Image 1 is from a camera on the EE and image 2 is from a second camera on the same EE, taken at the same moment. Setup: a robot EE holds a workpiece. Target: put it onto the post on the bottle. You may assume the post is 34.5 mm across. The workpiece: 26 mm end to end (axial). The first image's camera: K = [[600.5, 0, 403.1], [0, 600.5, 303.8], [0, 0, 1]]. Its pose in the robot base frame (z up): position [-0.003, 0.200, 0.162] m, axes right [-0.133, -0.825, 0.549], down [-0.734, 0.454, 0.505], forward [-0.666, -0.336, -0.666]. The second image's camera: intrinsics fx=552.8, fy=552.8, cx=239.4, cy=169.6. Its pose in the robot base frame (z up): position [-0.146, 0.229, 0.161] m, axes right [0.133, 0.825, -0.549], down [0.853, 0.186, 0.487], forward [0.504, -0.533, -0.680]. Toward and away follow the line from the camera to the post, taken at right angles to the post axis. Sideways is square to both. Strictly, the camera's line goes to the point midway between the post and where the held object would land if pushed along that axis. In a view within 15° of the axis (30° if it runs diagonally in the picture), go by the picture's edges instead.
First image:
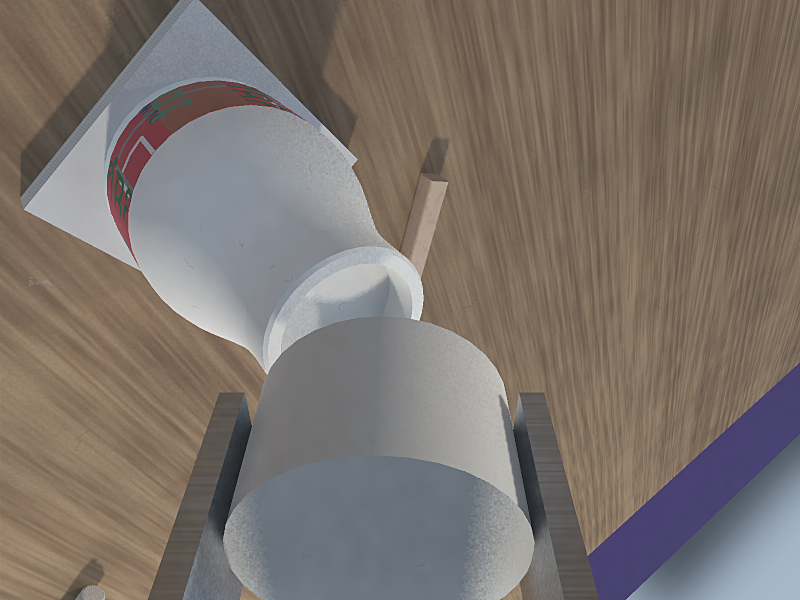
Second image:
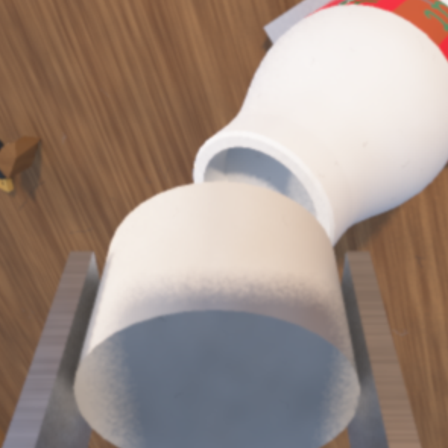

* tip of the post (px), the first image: (350, 330)
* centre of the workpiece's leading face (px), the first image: (384, 411)
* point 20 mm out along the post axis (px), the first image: (409, 394)
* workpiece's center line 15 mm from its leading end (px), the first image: (381, 488)
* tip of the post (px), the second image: (257, 206)
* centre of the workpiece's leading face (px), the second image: (222, 269)
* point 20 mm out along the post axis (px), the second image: (200, 264)
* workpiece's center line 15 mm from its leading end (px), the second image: (219, 339)
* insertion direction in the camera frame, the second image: [0.55, -0.49, 0.68]
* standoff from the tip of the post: 19.9 mm
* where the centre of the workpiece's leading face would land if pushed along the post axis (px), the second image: (278, 209)
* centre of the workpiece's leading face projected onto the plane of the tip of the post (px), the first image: (328, 345)

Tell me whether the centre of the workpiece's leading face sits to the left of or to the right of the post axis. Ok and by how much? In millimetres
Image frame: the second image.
3.5 mm right

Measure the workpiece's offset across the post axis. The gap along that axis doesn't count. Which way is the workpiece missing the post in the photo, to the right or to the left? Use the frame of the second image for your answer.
It's missing it to the right.

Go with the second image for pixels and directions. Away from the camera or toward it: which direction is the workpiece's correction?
Away from the camera.

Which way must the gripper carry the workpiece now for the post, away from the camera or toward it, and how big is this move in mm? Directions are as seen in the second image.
Away from the camera, 3.7 mm.
